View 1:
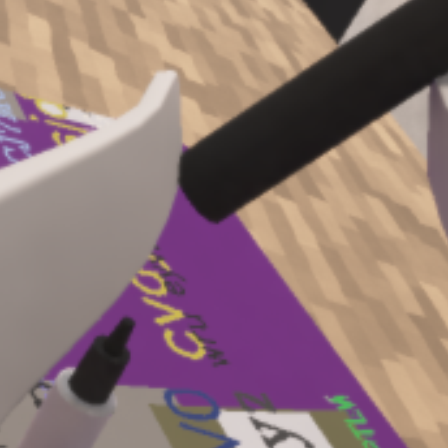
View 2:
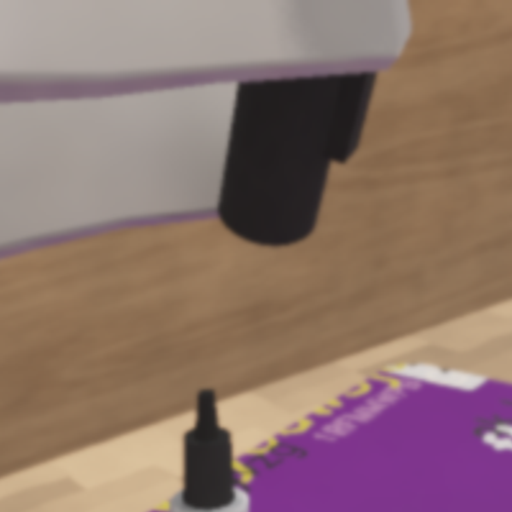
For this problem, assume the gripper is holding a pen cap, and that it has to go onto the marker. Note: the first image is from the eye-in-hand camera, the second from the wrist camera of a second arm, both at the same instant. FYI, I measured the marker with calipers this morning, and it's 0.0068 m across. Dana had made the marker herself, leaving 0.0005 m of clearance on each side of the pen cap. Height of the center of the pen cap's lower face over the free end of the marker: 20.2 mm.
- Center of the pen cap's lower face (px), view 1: (195, 190)
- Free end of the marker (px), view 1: (129, 321)
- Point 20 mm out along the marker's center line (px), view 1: (192, 216)
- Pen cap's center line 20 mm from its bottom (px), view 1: (308, 116)
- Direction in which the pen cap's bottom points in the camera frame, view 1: [-0.82, 0.55, 0.16]
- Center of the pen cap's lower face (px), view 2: (266, 215)
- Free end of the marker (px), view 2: (206, 391)
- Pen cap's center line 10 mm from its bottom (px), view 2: (282, 138)
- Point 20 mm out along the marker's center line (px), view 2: (202, 226)
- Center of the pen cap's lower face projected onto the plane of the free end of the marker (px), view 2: (265, 380)
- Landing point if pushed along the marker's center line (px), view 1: (134, 293)
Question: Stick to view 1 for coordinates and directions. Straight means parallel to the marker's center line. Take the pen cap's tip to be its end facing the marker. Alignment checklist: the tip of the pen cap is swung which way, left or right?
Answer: left
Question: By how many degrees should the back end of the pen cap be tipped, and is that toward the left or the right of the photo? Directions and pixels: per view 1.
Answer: 24°, toward the left.
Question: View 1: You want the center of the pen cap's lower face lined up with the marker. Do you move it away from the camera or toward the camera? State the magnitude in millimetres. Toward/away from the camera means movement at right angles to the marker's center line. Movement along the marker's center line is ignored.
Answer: Toward, 7.9 mm
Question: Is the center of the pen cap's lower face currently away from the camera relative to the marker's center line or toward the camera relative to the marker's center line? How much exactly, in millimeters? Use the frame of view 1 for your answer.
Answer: Away, 7.9 mm
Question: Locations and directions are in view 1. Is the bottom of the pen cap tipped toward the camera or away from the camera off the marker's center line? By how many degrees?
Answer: Toward, 4 degrees
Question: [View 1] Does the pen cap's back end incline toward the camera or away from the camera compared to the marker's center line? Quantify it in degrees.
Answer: Away, 4 degrees
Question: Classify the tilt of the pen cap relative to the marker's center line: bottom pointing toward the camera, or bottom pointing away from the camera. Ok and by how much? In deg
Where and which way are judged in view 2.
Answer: Away, 23 degrees
